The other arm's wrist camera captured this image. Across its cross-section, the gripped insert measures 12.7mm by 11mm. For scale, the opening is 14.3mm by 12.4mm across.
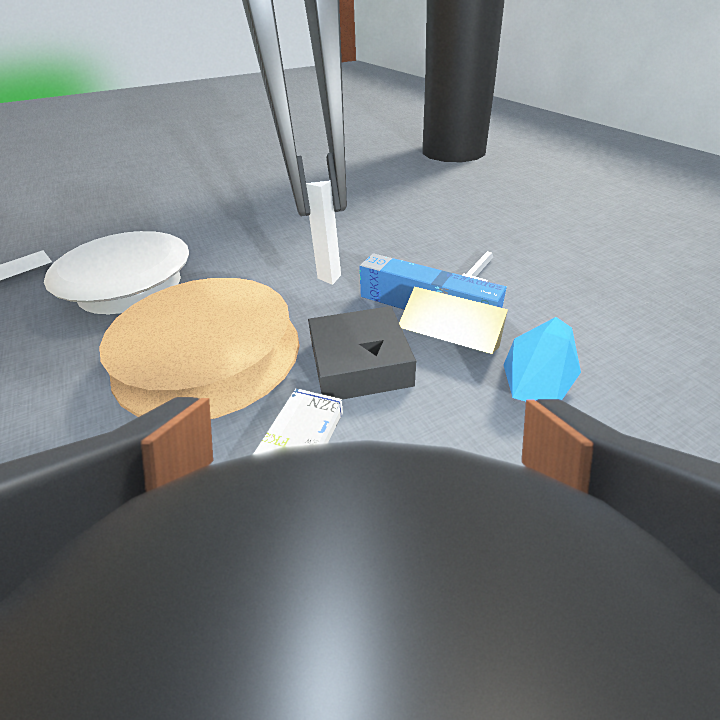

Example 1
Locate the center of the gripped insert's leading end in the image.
(330, 279)
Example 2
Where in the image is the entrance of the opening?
(373, 346)
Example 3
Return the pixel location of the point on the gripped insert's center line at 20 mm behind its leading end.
(326, 242)
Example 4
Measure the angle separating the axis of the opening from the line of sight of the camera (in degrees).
50°
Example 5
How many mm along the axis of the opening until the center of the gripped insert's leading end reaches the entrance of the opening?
29.6 mm
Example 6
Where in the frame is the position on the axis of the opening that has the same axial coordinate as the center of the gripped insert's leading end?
(371, 300)
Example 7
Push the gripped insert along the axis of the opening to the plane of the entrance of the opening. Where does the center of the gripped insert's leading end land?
(335, 324)
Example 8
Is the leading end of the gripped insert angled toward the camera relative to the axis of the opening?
Yes
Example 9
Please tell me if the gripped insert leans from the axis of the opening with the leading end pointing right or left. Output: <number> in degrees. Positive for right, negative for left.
+1
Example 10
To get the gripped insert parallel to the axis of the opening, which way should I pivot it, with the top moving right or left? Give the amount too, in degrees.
Right, 1°
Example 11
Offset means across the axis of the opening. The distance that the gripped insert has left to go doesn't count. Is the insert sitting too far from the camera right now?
Yes
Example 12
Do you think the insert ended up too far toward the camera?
No
